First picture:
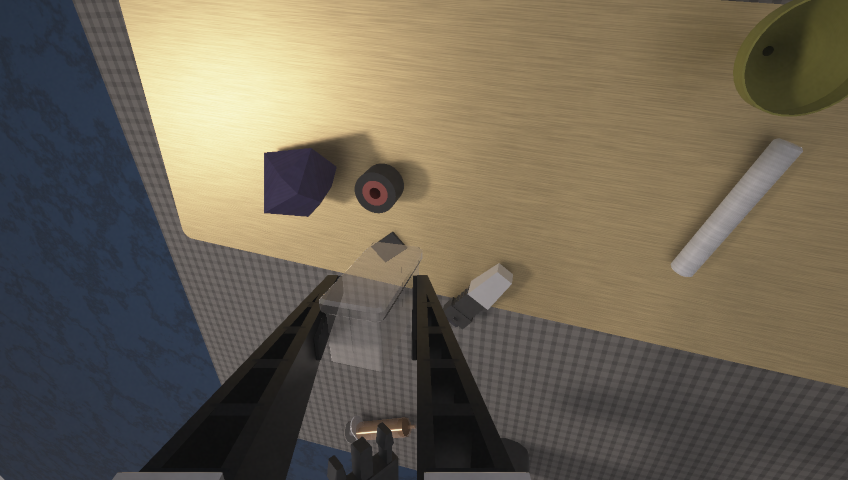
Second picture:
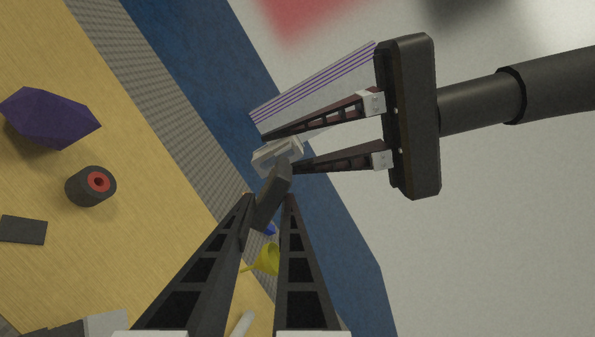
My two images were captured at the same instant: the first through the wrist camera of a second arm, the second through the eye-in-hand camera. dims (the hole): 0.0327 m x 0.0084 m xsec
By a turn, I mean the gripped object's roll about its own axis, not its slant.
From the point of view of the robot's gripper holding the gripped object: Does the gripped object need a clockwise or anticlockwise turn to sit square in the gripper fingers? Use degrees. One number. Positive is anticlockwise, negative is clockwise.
29
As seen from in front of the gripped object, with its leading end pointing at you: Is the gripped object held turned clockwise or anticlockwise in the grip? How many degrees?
Anticlockwise, 29 deg
